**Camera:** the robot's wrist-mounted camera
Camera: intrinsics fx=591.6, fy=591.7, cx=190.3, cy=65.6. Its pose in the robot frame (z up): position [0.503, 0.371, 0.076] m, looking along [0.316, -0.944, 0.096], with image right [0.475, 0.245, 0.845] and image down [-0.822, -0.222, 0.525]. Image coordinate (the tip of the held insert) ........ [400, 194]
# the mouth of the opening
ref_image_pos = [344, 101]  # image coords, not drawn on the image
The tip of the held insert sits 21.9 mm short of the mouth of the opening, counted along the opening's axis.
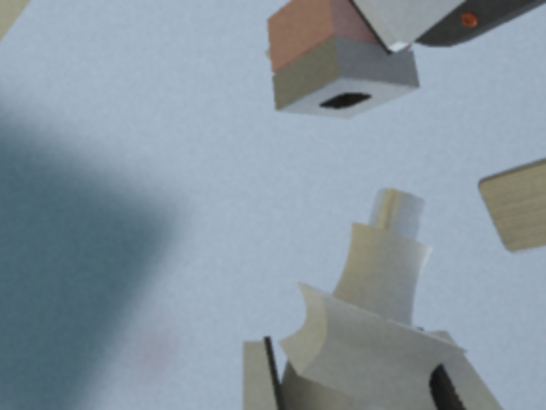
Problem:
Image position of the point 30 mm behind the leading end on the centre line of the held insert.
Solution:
[356, 363]

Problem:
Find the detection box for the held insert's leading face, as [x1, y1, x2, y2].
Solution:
[378, 187, 424, 201]

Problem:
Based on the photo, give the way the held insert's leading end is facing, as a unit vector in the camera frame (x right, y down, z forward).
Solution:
[0.34, -0.91, 0.24]

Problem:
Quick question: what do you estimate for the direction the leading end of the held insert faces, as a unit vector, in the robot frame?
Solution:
[0.98, 0.06, -0.17]

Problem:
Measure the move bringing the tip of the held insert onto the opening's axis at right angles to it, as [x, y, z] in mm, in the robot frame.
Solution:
[-2.4, -12.1, -0.6]

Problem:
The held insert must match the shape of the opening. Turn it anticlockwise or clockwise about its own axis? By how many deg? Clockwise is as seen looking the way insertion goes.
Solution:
clockwise, 25 degrees

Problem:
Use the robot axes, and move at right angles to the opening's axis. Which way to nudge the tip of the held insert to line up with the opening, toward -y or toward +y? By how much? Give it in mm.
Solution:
-y, 12.1 mm

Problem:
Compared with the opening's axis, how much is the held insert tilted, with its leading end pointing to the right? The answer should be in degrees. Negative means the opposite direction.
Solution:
+23

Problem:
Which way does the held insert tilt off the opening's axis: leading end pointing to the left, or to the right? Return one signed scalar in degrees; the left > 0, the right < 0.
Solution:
-23

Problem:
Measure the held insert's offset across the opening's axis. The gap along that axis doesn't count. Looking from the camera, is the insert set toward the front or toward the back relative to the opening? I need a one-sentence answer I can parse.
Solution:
It is set toward the front.

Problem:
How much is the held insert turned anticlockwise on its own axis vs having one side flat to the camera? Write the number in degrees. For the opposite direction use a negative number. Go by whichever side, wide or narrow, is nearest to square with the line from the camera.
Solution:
-16
